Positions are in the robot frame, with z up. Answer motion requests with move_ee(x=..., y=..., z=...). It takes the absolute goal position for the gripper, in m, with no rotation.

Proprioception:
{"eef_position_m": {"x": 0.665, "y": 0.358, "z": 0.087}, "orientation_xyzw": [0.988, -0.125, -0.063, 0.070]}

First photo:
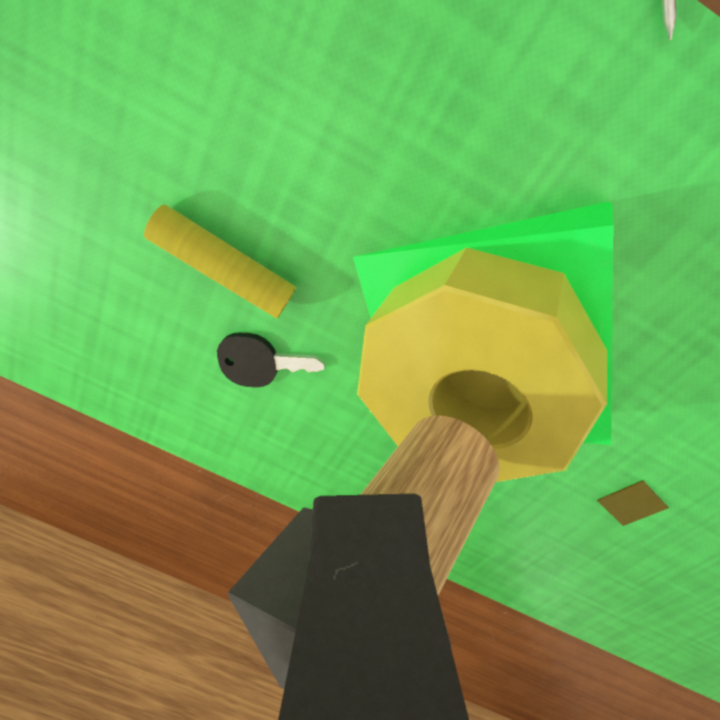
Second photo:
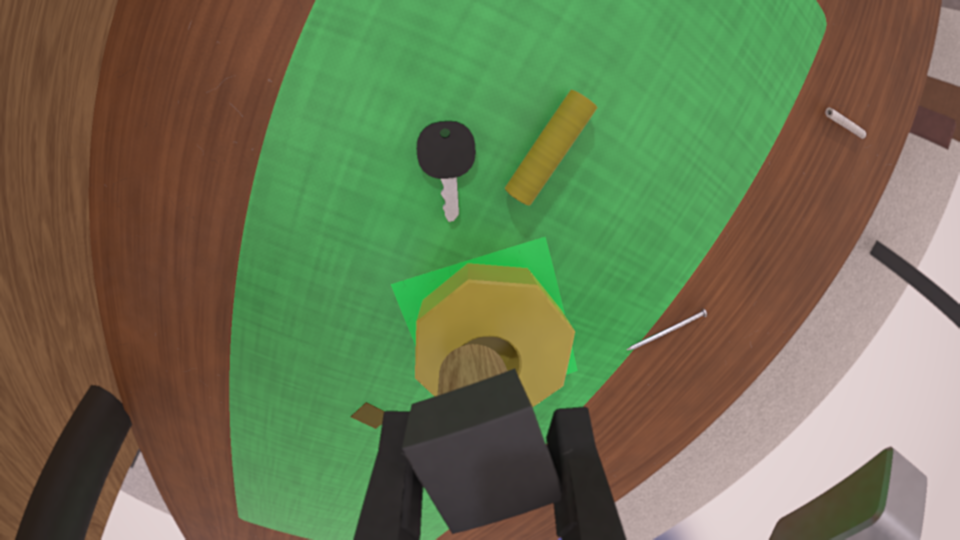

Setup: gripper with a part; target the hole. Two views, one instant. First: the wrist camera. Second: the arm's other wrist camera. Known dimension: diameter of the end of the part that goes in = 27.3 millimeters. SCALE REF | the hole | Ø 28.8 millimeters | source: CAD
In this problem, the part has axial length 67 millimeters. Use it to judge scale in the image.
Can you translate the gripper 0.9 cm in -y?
move_ee(x=0.665, y=0.349, z=0.087)
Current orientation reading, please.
[0.988, -0.125, -0.063, 0.070]
